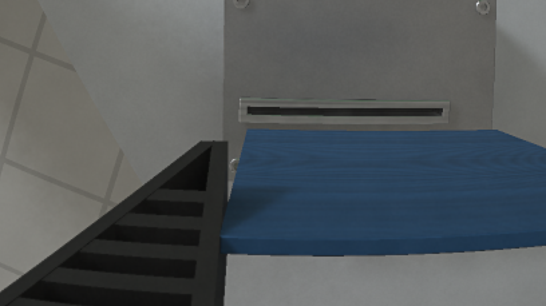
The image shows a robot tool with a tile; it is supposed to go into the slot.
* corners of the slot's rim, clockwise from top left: [248, 106], [442, 108], [442, 116], [247, 114]
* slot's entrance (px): [347, 112]
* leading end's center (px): [376, 135]
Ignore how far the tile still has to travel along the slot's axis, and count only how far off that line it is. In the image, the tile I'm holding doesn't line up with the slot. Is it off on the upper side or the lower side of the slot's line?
upper
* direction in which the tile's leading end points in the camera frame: [0.03, 0.05, 1.00]
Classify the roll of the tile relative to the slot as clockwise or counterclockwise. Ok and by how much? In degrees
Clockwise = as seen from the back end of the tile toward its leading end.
0°
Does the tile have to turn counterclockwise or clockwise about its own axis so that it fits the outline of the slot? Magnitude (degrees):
0°
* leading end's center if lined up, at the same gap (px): [374, 138]
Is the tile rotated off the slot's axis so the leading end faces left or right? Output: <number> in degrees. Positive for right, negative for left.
1
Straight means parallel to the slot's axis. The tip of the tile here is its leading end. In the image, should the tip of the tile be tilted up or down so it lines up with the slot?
up
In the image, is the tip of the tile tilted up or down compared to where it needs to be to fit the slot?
down
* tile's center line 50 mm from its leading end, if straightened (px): [434, 188]
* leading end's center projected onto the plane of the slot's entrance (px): [348, 109]
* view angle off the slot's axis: 12°
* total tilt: 2°
